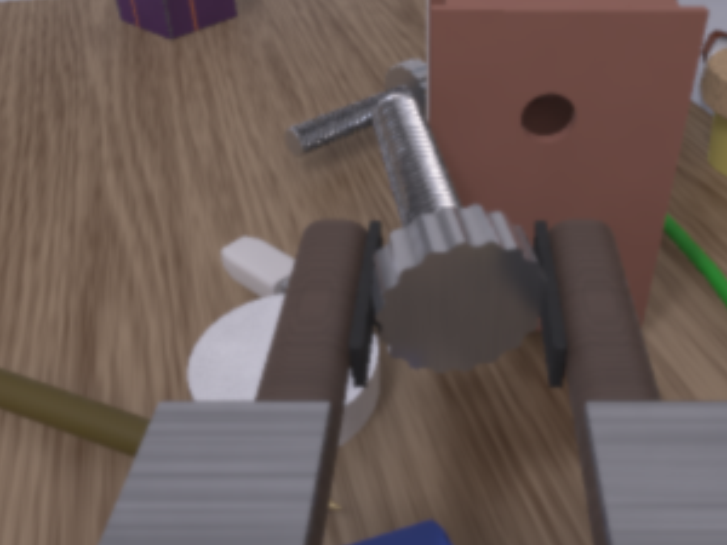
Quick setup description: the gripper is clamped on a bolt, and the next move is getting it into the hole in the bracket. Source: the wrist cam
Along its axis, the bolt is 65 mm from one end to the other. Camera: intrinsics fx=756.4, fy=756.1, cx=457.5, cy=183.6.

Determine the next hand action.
Swing the bolt's back end 10° left and 3° towards the camera, pivoting on its tip. Move the bolt 34.7 mm right and 7.5 mm away from the camera. Then slide it straight in.
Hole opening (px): [548, 118]
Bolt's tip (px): [397, 115]
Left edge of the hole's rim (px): [520, 122]
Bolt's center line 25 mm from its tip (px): [418, 175]
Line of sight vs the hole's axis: 30°
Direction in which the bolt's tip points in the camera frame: [-0.23, -0.56, 0.80]
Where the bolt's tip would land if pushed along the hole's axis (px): [397, 110]
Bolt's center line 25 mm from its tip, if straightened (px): [395, 173]
